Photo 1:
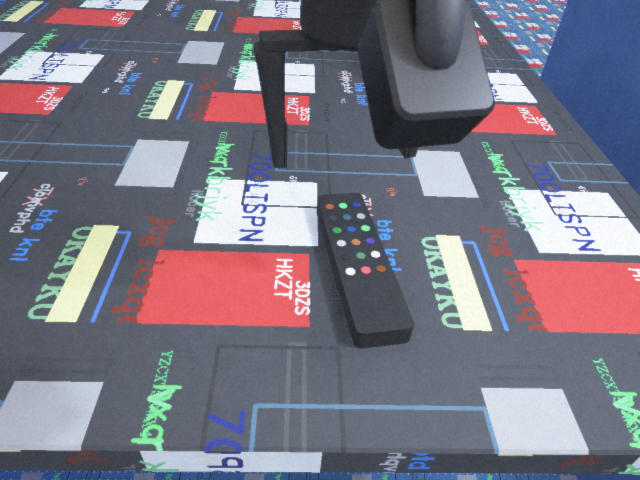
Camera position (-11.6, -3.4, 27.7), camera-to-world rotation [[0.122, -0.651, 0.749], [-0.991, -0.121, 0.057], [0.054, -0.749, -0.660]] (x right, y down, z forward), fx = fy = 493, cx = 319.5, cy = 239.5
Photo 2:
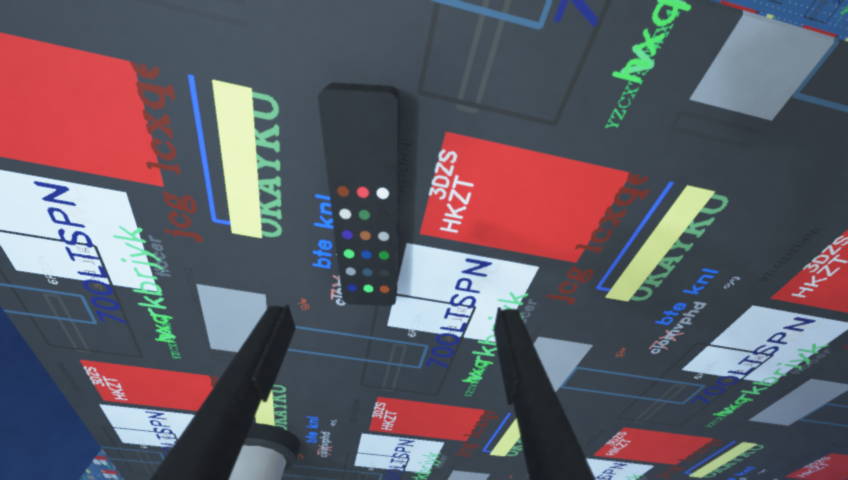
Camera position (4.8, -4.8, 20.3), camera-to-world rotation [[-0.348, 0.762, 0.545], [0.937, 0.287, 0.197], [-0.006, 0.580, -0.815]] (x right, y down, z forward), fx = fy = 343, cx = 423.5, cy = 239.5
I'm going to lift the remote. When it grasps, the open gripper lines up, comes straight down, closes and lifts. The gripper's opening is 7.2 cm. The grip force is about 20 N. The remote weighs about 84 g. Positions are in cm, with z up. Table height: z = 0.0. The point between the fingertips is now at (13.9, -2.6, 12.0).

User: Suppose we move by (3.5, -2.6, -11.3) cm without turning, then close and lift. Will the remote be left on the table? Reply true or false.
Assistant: false

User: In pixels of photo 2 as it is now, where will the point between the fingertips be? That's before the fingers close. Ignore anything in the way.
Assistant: (354, 212)
